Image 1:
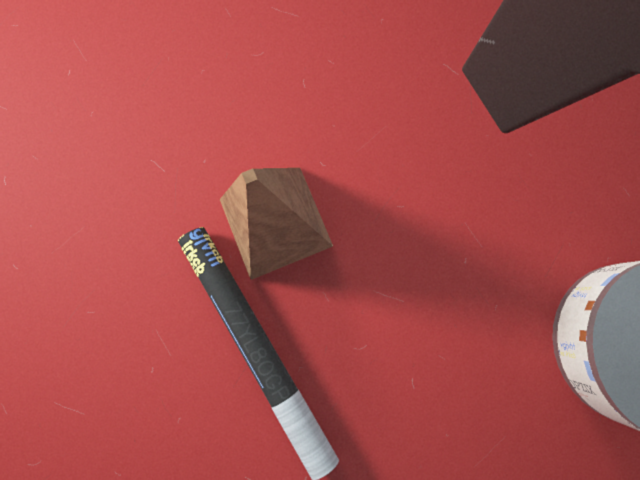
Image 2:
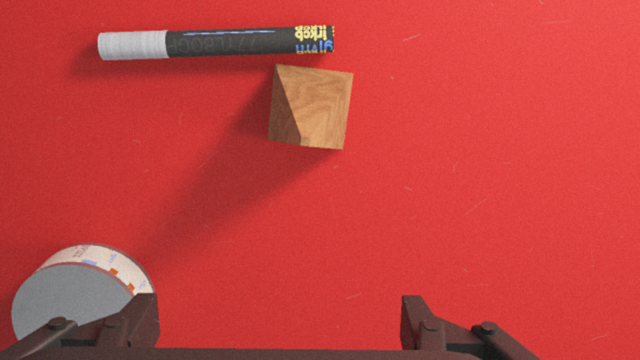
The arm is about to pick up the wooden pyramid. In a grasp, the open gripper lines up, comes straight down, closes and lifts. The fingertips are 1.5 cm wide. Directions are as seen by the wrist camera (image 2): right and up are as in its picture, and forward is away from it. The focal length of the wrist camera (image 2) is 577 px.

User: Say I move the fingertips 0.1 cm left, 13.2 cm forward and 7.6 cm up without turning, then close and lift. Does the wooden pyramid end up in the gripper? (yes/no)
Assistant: yes

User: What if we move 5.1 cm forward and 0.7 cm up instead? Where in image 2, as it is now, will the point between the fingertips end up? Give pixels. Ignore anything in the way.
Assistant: (288, 267)

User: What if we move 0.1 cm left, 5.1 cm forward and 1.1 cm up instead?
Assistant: (286, 258)

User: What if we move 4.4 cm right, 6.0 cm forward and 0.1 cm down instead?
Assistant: (397, 283)
